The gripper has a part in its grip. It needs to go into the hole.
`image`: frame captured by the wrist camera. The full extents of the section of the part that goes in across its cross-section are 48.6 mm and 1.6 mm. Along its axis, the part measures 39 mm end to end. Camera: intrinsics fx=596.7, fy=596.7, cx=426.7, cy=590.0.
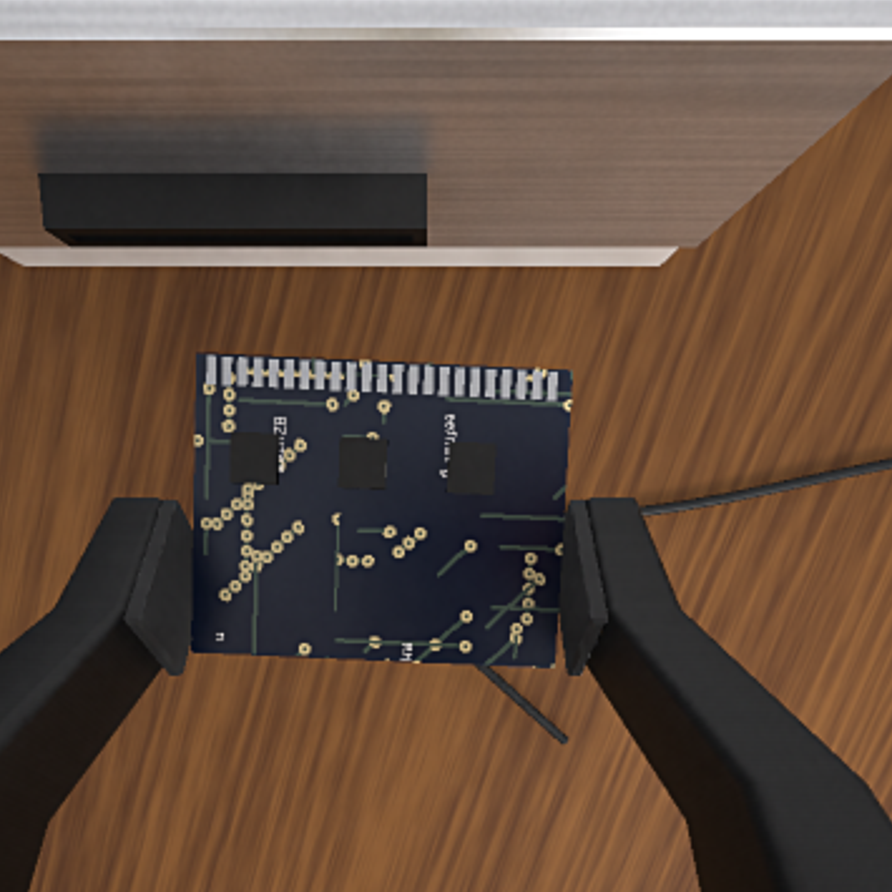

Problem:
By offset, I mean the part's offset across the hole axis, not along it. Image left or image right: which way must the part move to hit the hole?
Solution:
Image left
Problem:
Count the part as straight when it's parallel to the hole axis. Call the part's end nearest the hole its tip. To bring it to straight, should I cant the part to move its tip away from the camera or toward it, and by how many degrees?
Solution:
Tip toward the camera, 5°
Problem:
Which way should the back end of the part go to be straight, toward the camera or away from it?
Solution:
Away from the camera, by 5°.
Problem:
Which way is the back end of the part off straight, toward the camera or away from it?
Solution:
Toward the camera, by 5°.
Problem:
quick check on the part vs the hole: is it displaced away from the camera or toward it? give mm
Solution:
toward the camera, 16.4 mm
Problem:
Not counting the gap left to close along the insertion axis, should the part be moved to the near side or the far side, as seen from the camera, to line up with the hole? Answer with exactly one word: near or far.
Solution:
far
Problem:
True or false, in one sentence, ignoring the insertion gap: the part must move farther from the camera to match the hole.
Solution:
True, it must move farther from the camera.
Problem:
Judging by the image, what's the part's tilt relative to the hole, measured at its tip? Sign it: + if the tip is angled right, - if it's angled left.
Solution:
4°
